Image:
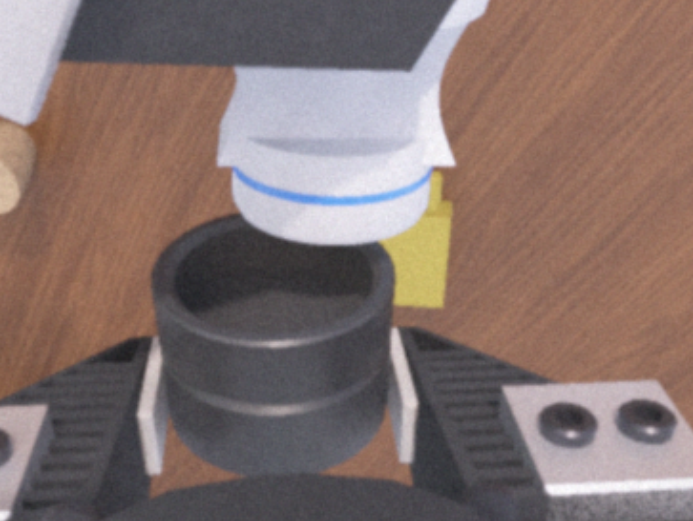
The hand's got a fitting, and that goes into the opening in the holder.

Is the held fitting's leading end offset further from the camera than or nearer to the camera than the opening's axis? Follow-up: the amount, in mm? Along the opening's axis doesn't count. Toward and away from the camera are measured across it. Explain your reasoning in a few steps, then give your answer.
Tip at (330, 202), opening at (273, 268)
Gap along the axis ≈ 5.1 mm
Pushed straight in, it lands at (330, 236)
Its miss has a component of 31.3 px further from the camera
Scale that way ≈ 4.14 px/mm
Offset = 31.3 / 4.14 = 7.6 mm
So: 7.6 mm further

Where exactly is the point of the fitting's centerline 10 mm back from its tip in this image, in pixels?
(333, 127)

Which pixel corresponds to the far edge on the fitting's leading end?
(327, 167)

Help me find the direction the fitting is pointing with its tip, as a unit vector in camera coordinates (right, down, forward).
[-0.03, 0.82, 0.57]

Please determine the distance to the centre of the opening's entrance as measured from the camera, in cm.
10.7 cm

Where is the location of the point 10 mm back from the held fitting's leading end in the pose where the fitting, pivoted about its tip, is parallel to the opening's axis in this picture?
(331, 129)
